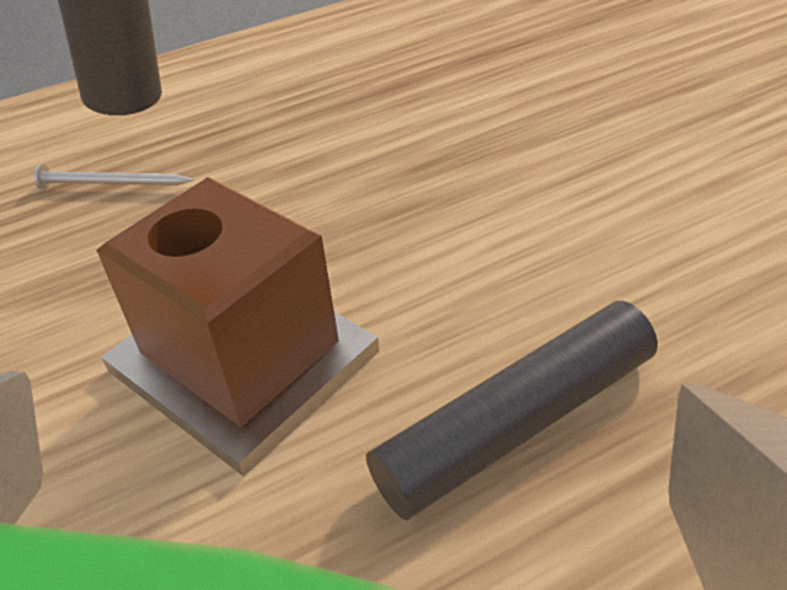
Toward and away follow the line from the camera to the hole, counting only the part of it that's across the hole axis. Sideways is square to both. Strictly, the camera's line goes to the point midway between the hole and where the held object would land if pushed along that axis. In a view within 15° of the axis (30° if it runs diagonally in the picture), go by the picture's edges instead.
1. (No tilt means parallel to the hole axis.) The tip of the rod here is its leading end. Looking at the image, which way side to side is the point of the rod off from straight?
Left
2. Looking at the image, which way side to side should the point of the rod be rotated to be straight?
Right
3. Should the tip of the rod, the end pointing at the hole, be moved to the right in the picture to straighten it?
Yes
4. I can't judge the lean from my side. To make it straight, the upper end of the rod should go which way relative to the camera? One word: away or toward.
away
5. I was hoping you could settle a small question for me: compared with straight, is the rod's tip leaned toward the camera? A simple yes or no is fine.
No
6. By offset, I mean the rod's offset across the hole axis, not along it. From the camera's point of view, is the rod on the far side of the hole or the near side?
The far side
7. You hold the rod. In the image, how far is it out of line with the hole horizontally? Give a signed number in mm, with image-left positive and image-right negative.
+3.8 mm
